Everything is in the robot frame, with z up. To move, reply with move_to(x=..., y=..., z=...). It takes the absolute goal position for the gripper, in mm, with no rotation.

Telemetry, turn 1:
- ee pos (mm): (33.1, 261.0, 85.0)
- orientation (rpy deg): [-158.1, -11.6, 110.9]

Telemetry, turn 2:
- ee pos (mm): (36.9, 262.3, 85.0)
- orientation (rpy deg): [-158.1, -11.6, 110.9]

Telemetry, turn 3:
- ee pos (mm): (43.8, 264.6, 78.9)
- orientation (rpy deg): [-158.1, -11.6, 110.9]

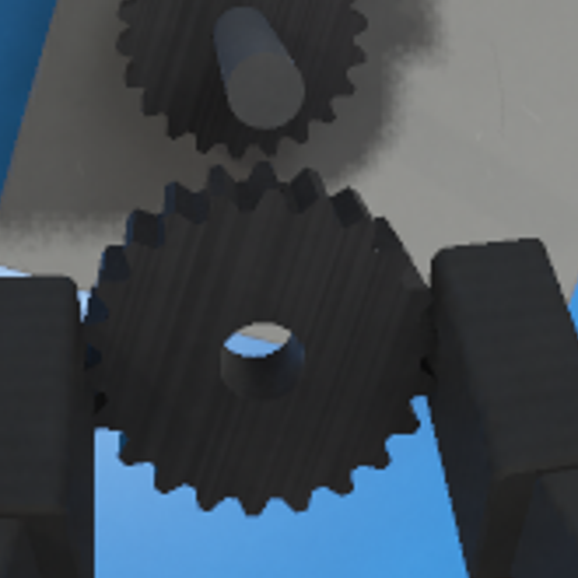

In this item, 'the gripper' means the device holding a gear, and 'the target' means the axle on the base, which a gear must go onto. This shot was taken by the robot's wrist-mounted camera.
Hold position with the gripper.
move_to(x=43.8, y=264.6, z=78.9)
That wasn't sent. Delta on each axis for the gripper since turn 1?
(10.7, 3.6, -6.1)
